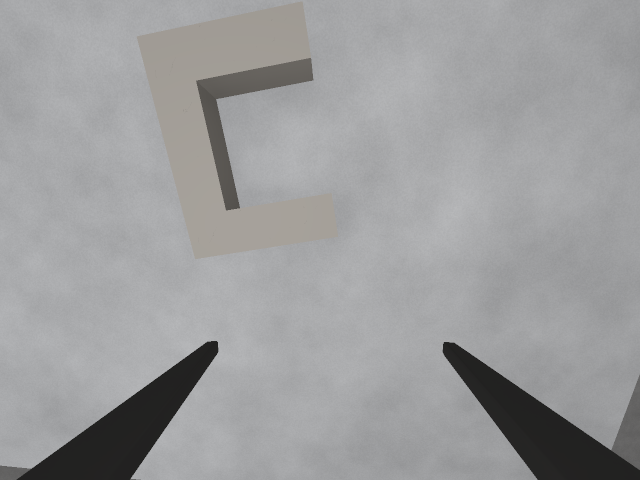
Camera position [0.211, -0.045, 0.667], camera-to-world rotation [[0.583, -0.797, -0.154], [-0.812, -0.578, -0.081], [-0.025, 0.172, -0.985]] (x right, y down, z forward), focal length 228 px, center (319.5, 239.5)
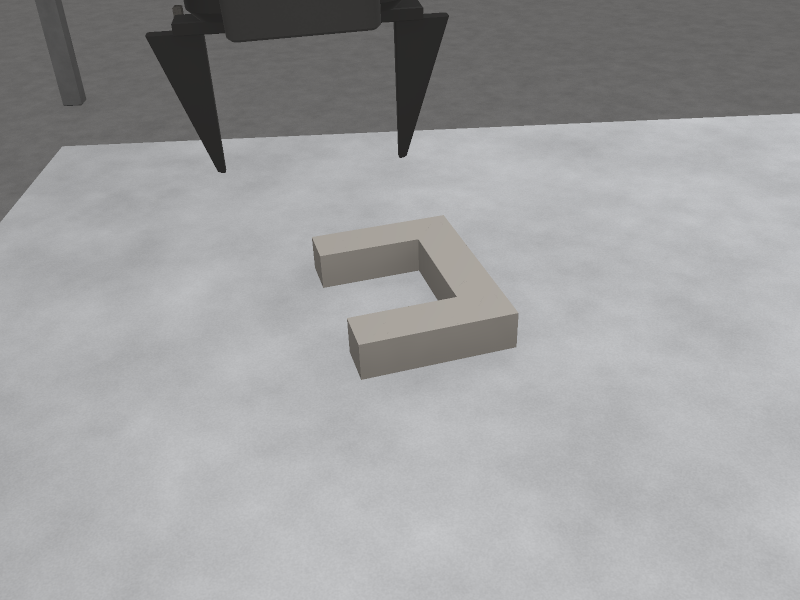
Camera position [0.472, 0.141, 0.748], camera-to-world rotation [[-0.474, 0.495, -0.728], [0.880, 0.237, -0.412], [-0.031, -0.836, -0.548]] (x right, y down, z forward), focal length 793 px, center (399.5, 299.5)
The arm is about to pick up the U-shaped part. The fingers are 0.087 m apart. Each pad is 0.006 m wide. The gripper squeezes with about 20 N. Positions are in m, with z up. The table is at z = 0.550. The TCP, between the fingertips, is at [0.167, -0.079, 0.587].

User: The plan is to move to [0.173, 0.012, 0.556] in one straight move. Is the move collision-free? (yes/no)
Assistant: no

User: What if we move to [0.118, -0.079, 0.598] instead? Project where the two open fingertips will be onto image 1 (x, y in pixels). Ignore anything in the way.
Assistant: [139, 458] and [369, 463]

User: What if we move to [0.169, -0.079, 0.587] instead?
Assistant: [221, 342] and [446, 343]

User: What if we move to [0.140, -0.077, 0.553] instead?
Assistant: [219, 339] and [376, 340]

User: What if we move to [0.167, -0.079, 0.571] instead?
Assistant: [234, 323] and [424, 324]
